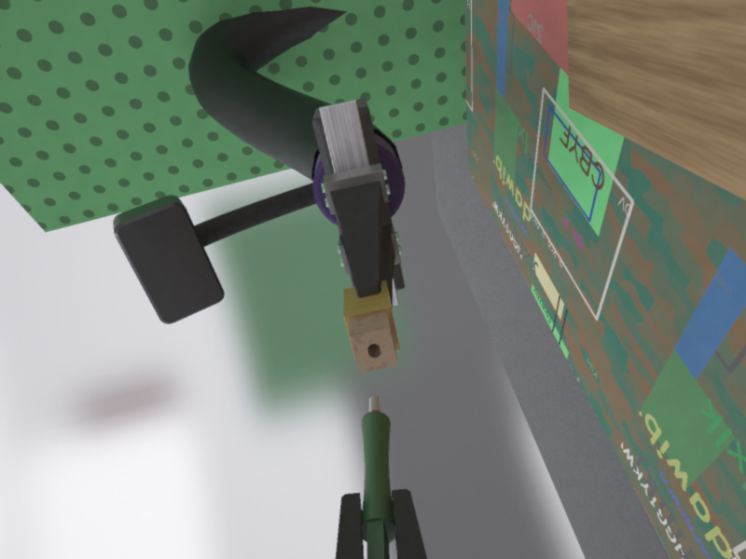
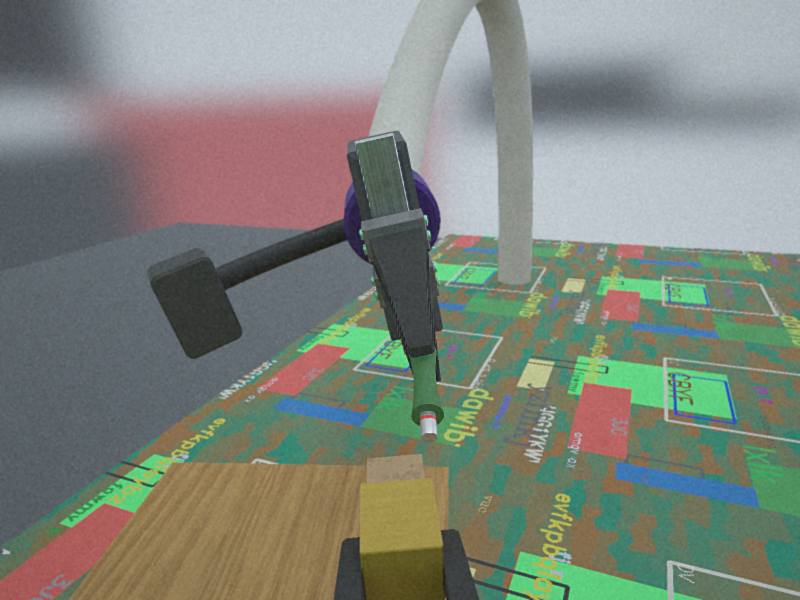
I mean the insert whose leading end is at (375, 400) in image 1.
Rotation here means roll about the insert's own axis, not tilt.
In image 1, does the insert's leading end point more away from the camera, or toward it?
away
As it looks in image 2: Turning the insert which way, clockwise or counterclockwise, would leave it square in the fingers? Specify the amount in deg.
counterclockwise, 8°
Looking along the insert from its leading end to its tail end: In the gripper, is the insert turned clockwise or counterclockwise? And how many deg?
clockwise, 8°
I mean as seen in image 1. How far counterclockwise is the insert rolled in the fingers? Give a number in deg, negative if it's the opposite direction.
8
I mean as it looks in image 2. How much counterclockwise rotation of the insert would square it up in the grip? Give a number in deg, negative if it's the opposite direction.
8
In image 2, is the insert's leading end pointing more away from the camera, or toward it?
toward
